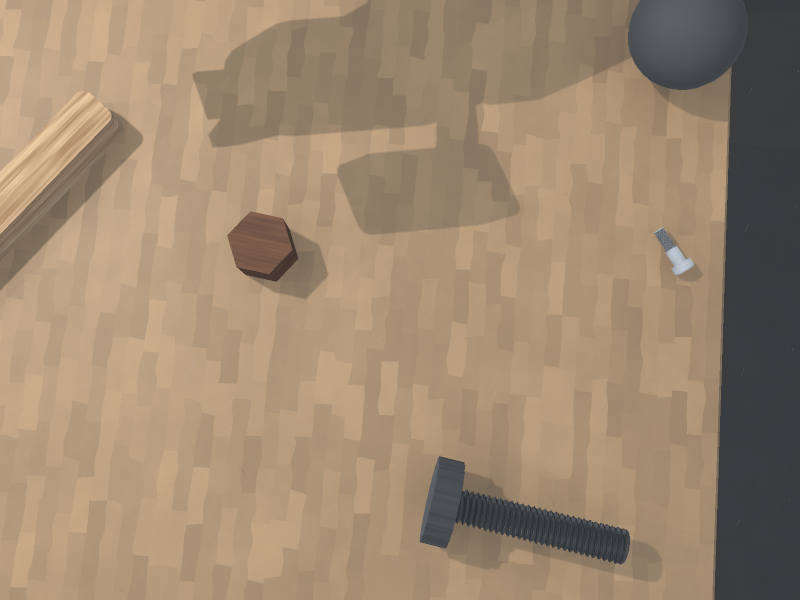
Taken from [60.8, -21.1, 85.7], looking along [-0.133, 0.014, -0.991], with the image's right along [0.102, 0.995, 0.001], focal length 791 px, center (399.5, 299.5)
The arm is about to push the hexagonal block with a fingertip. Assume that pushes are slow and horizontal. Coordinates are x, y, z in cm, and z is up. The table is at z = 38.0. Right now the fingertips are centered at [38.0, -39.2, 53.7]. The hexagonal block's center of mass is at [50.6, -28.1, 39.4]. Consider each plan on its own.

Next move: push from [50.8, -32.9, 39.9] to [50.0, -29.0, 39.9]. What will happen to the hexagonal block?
It slides, and turns clockwise by about 30° (seen from above).

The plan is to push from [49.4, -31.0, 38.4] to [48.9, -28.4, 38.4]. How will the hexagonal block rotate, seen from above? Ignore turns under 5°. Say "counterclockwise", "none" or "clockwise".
clockwise
